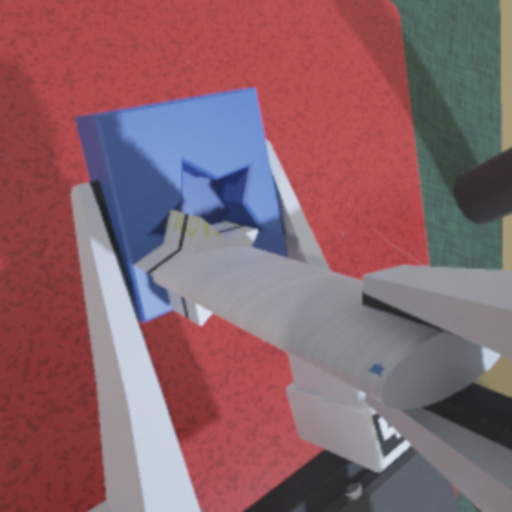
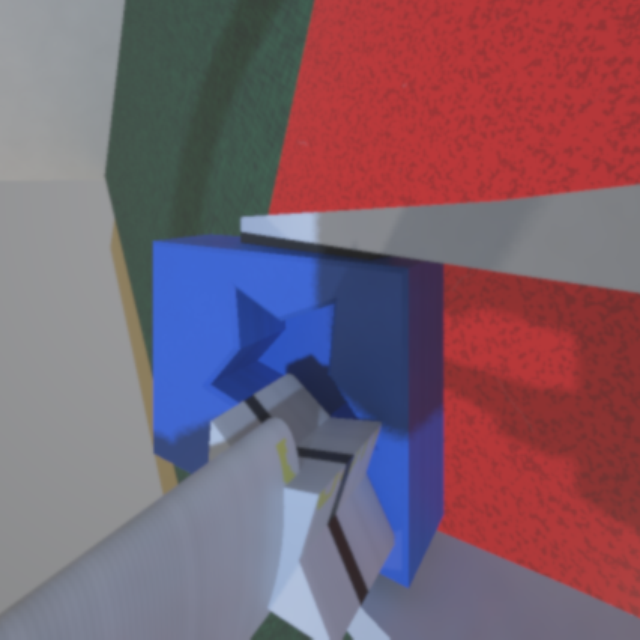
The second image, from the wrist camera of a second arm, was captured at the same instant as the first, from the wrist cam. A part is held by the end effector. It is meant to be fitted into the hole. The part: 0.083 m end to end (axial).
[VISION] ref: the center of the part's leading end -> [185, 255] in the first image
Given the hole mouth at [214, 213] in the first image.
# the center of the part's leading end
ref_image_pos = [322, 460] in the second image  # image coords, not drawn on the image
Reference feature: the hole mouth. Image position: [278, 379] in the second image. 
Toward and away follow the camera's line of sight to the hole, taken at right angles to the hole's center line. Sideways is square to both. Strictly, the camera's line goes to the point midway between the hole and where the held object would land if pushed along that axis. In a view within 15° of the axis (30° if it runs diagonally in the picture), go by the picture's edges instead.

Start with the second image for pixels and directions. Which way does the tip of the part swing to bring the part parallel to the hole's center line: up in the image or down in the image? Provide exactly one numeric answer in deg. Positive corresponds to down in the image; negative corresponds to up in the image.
1
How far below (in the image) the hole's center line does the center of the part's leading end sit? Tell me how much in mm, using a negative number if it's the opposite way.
12
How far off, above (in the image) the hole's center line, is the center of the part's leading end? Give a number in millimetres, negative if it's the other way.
-12
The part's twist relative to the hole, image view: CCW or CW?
CW
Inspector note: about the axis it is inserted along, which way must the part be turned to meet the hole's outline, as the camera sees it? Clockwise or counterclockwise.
counterclockwise
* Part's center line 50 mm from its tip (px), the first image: [305, 303]
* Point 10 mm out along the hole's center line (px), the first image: [233, 217]
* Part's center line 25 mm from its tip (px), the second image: [188, 596]
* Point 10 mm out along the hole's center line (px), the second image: [233, 405]
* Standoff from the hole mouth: 0 mm
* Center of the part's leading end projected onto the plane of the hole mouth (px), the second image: [323, 459]
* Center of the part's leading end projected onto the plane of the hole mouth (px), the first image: [185, 255]
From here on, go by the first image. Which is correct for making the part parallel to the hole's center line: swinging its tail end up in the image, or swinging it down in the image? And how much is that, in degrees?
Up, 1°
